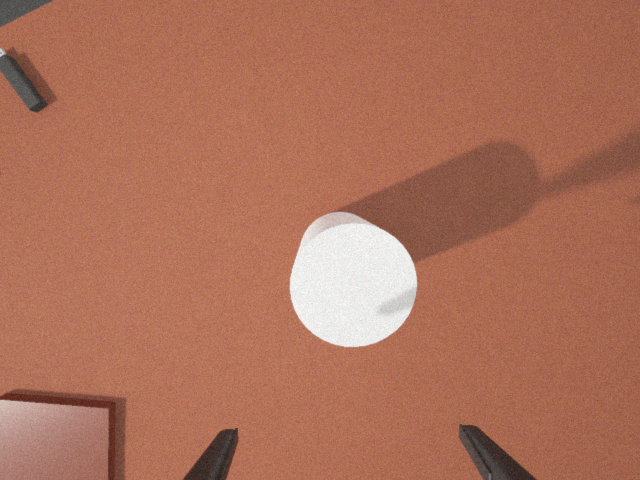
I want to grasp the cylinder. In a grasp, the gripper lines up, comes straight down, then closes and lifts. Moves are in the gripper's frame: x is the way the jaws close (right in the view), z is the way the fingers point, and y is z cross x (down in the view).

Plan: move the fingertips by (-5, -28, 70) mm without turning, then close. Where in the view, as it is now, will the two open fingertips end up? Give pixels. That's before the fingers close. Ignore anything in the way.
(257, 296) and (399, 294)

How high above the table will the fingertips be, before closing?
84 mm

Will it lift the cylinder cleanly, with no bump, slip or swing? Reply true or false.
false
